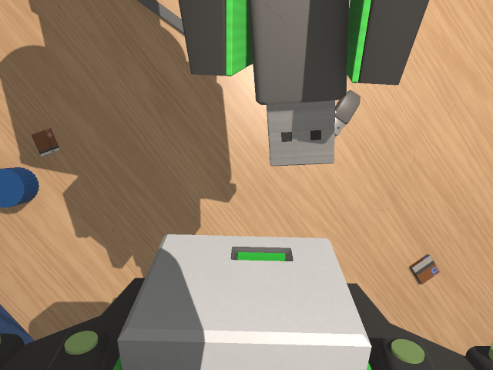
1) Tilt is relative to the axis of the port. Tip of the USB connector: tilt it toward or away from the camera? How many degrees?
Toward, 1.5°
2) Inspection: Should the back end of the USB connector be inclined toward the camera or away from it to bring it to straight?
The back end should be inclined 1.5° away from the camera.
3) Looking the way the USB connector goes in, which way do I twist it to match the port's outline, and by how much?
Counterclockwise, 5.0°
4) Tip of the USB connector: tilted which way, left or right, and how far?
6.0° to the right
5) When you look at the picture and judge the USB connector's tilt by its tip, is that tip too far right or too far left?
The tip is too far right.
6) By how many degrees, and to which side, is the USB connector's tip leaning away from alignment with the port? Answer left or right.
6.0 degrees, right
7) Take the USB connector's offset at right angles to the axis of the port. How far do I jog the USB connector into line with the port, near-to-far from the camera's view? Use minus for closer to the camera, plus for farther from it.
-6.1 mm
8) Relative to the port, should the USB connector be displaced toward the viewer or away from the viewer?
Toward the viewer
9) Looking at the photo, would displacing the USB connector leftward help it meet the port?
Yes
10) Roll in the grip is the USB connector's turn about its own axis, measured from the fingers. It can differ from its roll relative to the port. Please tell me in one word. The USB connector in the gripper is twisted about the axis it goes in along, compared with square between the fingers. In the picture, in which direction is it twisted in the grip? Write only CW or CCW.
CCW
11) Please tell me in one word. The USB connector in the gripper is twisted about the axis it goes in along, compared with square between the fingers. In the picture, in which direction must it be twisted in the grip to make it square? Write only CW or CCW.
CW
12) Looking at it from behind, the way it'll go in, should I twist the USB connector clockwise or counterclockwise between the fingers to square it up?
clockwise
